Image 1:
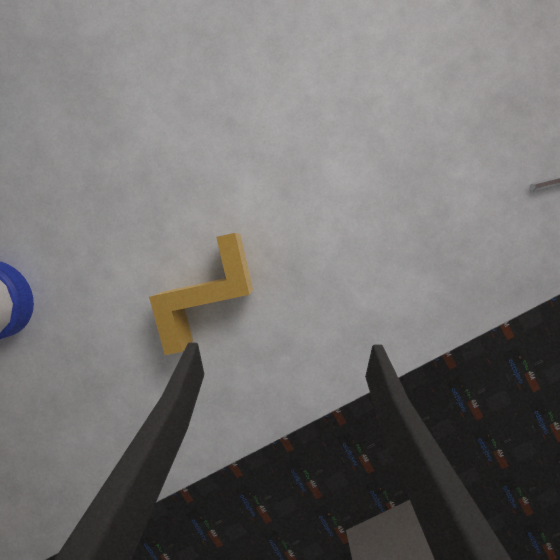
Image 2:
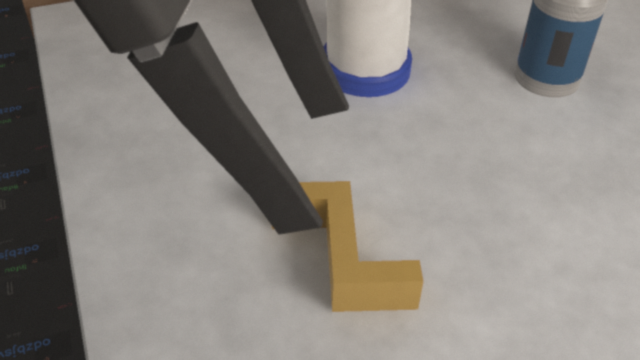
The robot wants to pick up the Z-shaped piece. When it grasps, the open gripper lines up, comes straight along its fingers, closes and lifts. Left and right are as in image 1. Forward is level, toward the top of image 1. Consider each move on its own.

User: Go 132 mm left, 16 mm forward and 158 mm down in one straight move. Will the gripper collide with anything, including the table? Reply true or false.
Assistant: true

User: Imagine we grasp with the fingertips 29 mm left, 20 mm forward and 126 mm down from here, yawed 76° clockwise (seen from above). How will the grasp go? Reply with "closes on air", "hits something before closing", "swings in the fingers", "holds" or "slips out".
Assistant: closes on air

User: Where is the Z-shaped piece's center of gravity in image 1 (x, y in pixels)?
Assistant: (203, 293)

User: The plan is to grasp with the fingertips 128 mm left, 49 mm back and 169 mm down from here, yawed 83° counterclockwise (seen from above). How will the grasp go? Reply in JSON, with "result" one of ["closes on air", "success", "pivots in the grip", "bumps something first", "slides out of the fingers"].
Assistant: {"result": "bumps something first"}

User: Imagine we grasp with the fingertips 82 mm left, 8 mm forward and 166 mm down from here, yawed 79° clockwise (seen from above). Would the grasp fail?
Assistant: No

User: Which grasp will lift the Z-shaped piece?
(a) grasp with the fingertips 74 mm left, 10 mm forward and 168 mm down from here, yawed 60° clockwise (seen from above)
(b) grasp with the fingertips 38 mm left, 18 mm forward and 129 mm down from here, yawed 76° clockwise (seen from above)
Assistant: (a)

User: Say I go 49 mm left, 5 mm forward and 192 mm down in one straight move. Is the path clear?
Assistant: No.

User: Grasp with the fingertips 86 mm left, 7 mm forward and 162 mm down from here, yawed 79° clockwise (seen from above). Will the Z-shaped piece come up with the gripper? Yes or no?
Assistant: Yes

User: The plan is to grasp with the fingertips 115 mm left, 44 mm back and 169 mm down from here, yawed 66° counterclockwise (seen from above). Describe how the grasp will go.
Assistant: A finger hits the Z-shaped piece on the way in.

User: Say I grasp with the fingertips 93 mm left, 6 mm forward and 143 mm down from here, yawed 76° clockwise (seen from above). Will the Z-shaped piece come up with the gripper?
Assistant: Yes
